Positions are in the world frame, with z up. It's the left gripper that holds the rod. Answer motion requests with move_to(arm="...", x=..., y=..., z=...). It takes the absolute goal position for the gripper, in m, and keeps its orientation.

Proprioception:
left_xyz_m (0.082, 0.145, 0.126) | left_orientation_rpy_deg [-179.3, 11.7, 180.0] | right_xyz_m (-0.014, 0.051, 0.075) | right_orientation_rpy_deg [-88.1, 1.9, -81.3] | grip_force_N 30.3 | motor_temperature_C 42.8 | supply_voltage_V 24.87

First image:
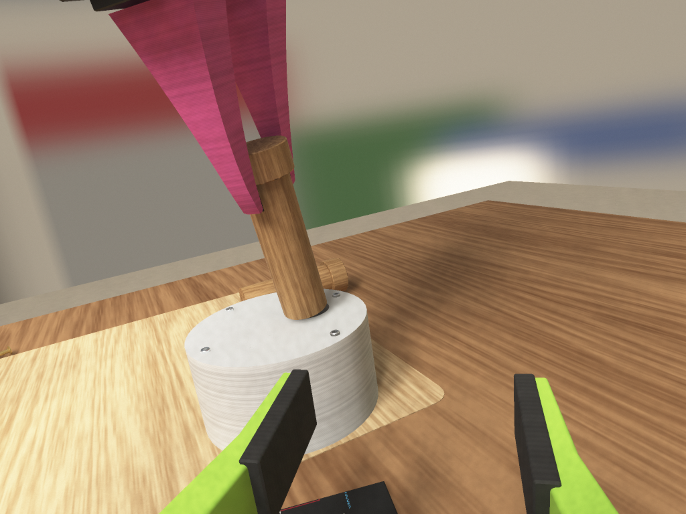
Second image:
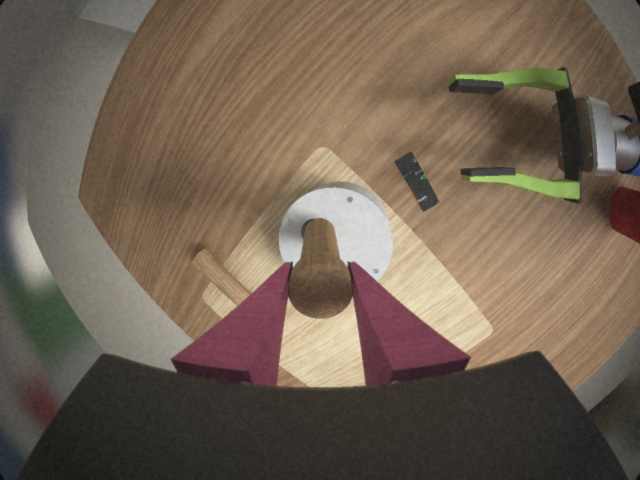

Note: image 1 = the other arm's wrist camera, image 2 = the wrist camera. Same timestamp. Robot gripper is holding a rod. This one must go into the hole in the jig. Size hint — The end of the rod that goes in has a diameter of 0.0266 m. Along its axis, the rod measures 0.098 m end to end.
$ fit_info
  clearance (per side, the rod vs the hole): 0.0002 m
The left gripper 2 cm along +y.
move_to(arm="left", x=0.082, y=0.165, z=0.126)
